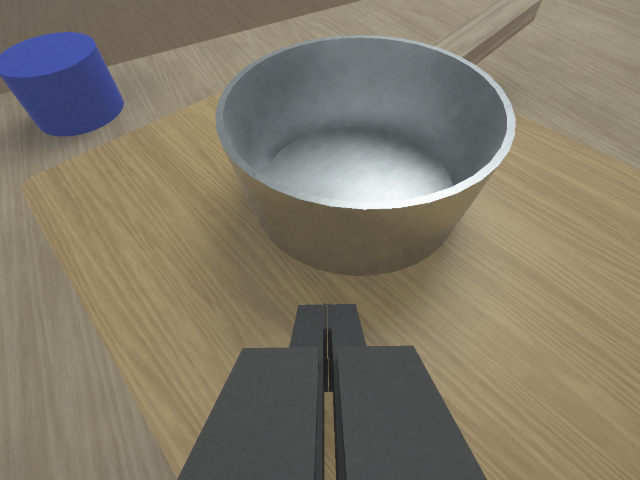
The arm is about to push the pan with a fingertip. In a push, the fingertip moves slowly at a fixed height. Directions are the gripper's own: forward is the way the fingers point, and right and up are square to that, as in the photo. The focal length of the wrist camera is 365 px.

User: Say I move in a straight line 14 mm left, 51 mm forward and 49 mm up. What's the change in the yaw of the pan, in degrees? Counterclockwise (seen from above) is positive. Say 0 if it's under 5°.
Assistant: -15

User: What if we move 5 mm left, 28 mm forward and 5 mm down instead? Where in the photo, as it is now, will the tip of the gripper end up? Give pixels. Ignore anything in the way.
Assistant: [315, 318]

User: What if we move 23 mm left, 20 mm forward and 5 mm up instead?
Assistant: [274, 302]
